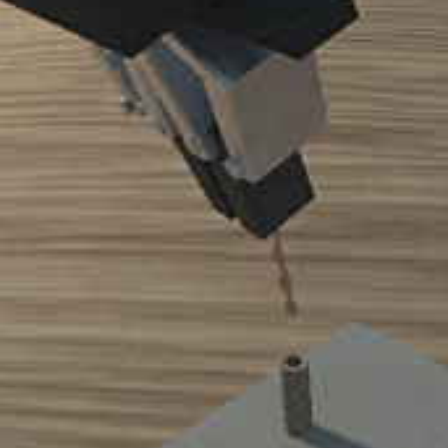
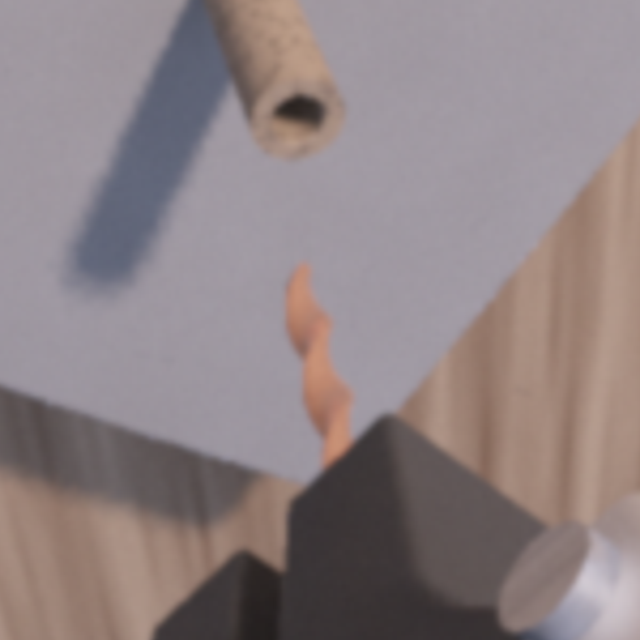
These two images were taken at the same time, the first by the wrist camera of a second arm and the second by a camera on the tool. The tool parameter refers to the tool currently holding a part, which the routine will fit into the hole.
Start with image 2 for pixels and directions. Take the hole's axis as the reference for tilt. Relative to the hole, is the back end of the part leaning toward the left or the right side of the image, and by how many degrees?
Toward the left side, 3 degrees

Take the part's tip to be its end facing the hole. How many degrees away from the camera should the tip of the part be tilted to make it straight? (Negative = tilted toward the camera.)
-7°
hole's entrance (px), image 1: (293, 361)
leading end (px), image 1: (291, 313)
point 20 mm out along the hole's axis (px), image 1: (289, 299)
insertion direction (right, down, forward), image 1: [0.02, 0.76, 0.65]
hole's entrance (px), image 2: (298, 119)
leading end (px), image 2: (298, 280)
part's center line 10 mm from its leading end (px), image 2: (319, 362)
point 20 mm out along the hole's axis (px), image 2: (361, 271)
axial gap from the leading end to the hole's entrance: 19 mm
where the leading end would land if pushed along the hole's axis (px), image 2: (246, 138)
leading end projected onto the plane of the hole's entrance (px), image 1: (295, 371)

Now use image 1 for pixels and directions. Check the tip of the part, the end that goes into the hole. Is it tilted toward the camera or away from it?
Away from it

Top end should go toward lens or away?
away

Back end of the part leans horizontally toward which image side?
Left

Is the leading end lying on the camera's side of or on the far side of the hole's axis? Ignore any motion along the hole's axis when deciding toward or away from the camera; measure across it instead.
camera's side

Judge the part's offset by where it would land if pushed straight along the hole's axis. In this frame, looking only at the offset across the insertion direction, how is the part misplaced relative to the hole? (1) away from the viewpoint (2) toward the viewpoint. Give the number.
2
